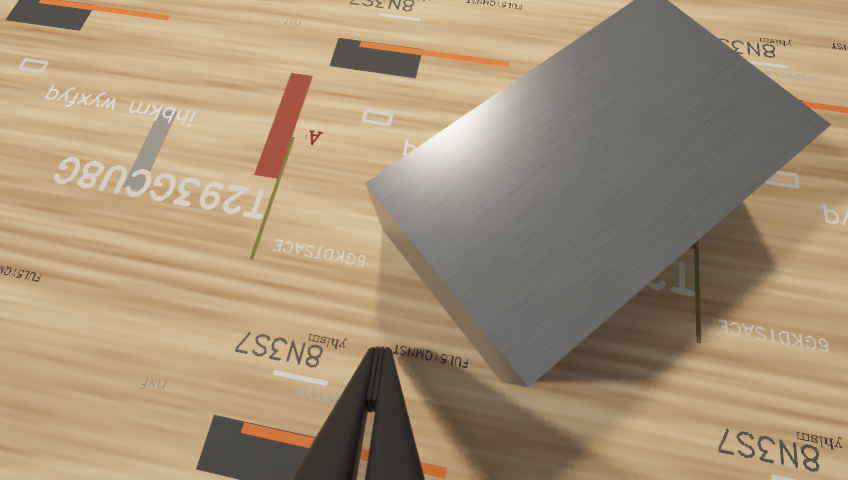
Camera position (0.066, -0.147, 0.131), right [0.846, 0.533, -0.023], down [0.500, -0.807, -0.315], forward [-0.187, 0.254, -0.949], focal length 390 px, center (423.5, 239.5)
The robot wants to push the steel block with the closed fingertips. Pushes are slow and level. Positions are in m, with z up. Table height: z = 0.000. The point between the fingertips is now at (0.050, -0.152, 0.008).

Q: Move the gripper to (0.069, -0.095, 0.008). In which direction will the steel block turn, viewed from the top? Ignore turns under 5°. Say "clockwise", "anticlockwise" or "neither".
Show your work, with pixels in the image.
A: The push goes from (380, 352) to (522, 234).
In the image, it goes mostly right.
The center of mass is at (577, 183). Projected to the push's height, it's at (566, 197).
The push's line passes through the center of mass.
Pushing right, through the center of mass, slides it with almost no turn.
Answer: neither

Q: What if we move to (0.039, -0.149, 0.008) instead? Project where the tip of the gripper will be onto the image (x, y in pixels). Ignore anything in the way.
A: (356, 326)

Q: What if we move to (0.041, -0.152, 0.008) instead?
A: (357, 336)
